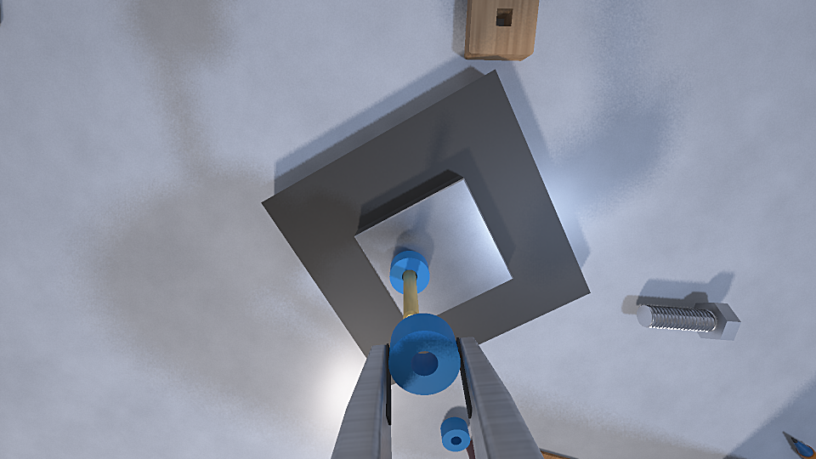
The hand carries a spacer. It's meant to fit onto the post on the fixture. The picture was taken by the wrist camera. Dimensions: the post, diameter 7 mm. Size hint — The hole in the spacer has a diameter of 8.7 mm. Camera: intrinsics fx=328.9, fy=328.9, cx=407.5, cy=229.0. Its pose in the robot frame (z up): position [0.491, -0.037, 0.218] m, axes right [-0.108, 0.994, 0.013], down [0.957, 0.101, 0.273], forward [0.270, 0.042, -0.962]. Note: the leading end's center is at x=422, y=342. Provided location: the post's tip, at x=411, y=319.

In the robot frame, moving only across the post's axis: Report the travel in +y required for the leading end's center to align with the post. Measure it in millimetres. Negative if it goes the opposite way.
-2.6

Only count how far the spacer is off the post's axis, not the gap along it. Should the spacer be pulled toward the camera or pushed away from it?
pushed

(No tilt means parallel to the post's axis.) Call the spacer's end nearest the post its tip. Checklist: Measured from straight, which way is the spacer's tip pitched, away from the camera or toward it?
The tip is pitched 4° away from the camera.

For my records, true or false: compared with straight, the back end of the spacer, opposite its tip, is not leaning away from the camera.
True

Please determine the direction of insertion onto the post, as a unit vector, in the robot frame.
[0.00, 0.00, -1.00]

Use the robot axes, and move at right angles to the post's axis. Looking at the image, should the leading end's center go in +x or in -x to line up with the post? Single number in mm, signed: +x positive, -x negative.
6.6

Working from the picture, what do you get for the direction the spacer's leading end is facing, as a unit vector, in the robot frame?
[0.07, 0.02, -1.00]

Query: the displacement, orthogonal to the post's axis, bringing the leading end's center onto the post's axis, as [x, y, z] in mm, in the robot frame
[6.6, -2.6, 0.0]

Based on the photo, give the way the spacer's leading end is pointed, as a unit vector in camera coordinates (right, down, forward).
[0.00, -0.20, 0.98]

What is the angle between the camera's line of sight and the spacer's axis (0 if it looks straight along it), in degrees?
31°

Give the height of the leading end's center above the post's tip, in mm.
25.7 mm

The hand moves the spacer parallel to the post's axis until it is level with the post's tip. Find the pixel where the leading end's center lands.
x=419, y=306
